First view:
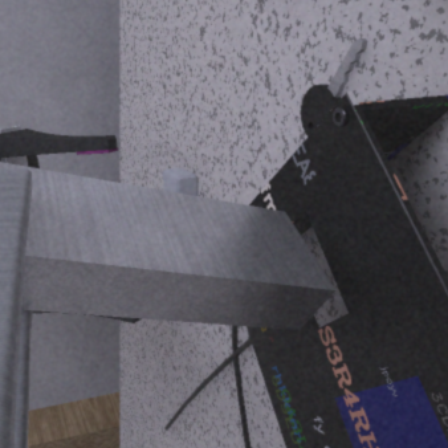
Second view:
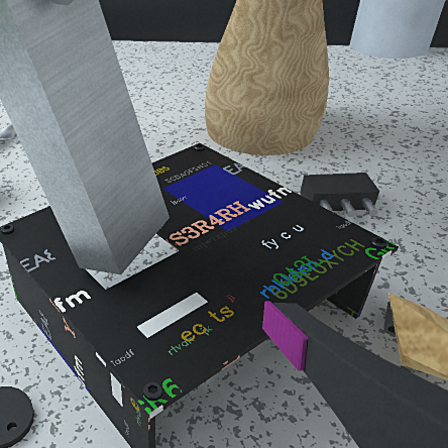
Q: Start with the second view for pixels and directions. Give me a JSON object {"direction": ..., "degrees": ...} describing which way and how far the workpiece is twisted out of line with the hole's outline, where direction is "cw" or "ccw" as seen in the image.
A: {"direction": "ccw", "degrees": 21}

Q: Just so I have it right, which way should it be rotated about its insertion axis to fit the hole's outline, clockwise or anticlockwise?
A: Clockwise

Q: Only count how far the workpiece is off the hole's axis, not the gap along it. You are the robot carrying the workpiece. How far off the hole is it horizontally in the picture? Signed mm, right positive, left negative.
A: -1 mm

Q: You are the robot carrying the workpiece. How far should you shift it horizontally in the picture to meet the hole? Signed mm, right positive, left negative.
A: +1 mm

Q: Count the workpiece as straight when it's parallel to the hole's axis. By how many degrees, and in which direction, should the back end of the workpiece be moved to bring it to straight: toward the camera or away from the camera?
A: 7°, toward the camera

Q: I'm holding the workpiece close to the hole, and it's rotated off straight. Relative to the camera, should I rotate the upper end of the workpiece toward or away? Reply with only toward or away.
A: toward

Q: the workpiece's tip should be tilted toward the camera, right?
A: no

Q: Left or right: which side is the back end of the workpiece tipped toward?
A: Left
